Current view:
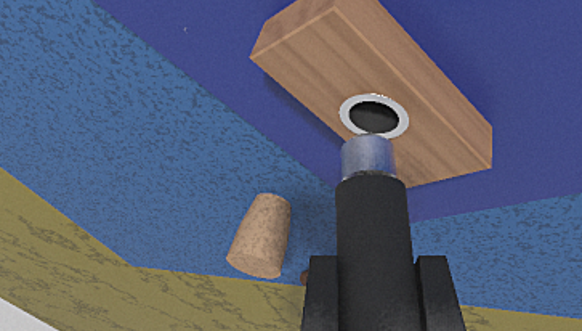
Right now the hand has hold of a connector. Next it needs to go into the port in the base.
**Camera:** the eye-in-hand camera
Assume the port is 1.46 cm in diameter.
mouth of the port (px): (373, 117)
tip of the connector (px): (367, 142)
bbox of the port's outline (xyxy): [348, 100, 399, 133]
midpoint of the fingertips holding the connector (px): (374, 267)
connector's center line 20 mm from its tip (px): (371, 212)
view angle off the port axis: 51.4 degrees
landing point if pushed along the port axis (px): (373, 112)
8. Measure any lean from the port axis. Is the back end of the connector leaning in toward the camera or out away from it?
away
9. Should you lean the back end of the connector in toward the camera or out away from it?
toward
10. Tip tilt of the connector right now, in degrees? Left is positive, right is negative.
+13.4°
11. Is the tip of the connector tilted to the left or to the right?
The tip is tilted to the left.
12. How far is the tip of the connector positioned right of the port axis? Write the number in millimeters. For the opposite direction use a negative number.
-0.3
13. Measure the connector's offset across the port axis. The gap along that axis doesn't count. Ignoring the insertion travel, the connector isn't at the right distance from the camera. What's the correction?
Move it farther from the camera.
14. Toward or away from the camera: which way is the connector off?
Toward the camera
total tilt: 14.1 degrees
